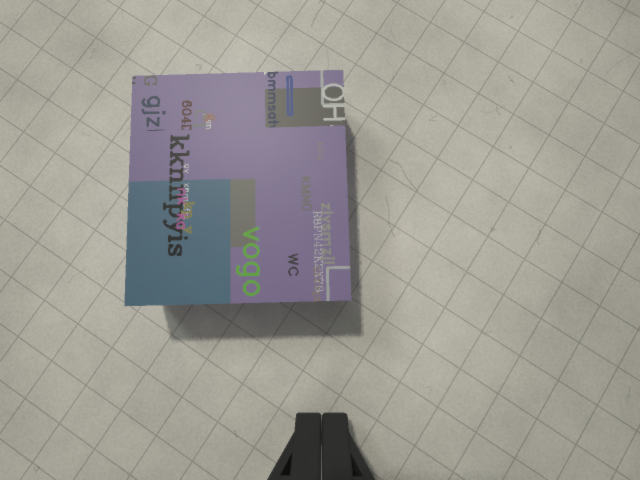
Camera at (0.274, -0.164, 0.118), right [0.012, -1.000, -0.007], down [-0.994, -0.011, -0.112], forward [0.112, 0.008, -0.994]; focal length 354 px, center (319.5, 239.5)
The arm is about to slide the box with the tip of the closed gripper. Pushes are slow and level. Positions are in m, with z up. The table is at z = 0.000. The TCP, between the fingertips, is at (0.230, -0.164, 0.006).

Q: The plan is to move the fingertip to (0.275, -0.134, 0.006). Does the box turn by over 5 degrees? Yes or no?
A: Yes
